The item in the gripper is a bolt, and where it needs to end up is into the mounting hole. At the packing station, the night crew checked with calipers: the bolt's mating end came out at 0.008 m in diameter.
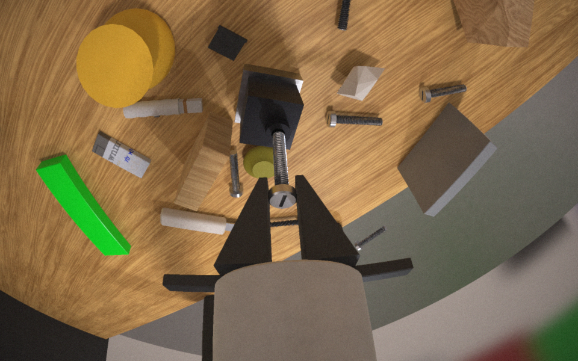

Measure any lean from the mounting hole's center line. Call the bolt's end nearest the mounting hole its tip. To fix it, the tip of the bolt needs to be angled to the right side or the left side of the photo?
It needs to be angled to the left side.

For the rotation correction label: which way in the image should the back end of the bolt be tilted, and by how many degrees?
Right, 4°

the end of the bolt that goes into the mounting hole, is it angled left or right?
right

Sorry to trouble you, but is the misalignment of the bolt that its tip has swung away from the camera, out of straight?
No

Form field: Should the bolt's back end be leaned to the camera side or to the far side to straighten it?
The back end should be leaned 6° to the camera side.
